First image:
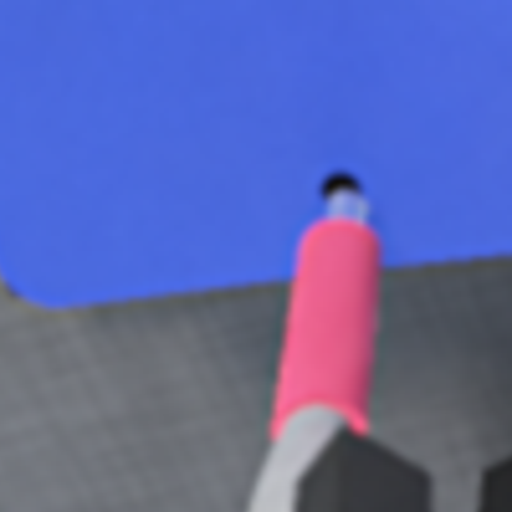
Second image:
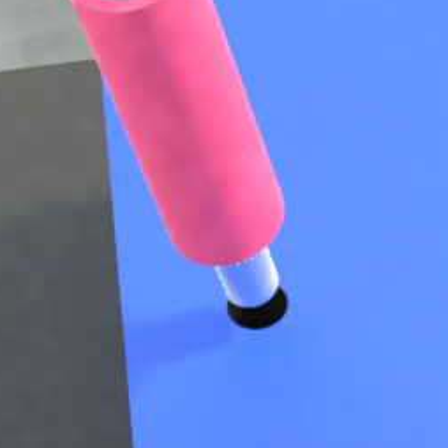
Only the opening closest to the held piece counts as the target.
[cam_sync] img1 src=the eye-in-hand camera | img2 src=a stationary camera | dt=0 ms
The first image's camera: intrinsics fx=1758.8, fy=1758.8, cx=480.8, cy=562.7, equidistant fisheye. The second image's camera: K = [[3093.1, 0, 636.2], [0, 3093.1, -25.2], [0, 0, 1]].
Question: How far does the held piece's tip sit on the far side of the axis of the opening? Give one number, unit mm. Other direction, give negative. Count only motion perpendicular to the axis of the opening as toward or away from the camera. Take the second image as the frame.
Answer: -1.0
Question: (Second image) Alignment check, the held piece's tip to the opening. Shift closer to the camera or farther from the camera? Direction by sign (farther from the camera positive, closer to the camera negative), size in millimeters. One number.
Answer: +1.0
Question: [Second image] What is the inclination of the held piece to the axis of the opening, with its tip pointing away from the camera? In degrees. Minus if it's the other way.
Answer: +2
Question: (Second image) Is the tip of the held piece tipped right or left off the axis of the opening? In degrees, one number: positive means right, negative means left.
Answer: +7
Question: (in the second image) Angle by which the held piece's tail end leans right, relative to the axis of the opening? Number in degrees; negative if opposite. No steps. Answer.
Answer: -7
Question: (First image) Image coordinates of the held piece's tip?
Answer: (347,205)
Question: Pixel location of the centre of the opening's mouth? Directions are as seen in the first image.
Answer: (341,190)
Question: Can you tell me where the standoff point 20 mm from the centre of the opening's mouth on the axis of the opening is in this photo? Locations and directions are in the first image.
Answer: (313,286)
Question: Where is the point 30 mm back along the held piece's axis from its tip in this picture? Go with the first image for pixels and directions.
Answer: (323,400)
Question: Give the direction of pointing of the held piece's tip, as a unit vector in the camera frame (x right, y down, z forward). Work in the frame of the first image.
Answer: [0.01, -0.70, 0.71]
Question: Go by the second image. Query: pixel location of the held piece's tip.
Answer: (252,285)
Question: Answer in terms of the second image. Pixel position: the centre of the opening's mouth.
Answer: (257,304)
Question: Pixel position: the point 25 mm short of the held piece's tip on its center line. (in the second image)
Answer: (164,56)
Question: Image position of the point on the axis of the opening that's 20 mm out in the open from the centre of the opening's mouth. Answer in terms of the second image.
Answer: (229,114)
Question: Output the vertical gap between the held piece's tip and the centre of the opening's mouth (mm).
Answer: 3.5 mm
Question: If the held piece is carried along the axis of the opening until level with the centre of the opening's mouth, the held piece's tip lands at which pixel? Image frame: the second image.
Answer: (256,316)
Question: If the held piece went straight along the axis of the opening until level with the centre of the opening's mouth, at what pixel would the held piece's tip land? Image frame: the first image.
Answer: (351,190)
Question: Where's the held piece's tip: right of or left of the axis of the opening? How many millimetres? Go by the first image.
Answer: right, 1.0 mm
